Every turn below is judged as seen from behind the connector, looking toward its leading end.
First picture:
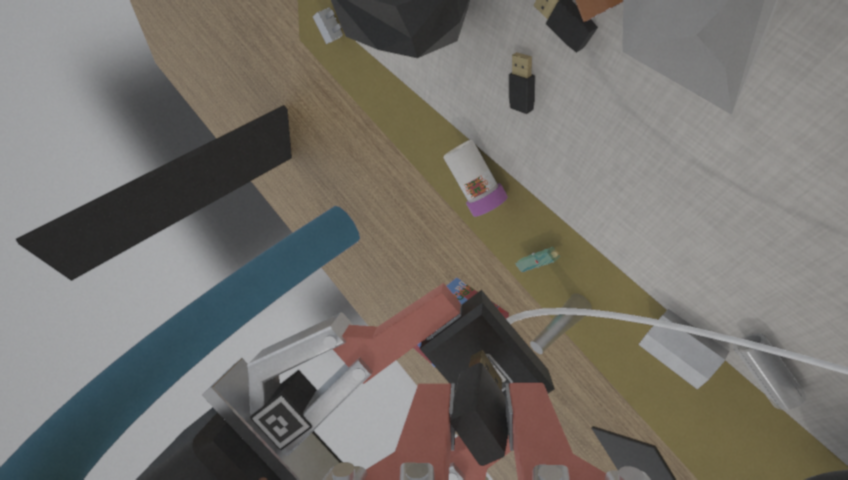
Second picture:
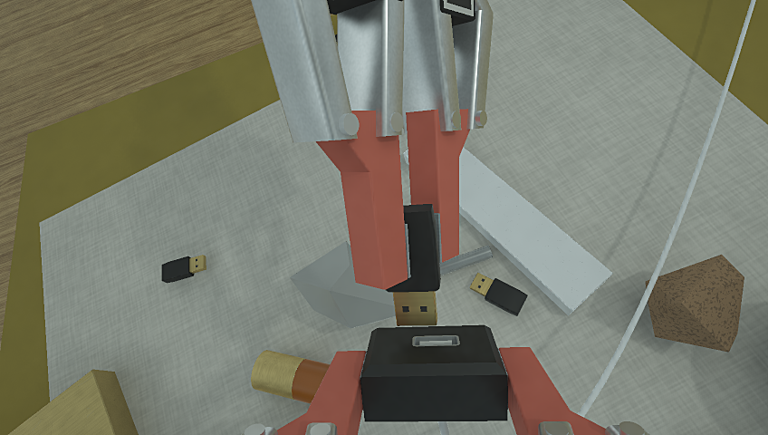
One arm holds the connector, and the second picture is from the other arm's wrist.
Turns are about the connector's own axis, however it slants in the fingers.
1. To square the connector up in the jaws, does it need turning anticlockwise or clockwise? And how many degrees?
31° clockwise

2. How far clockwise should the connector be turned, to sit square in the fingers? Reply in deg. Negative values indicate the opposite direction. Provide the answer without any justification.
31
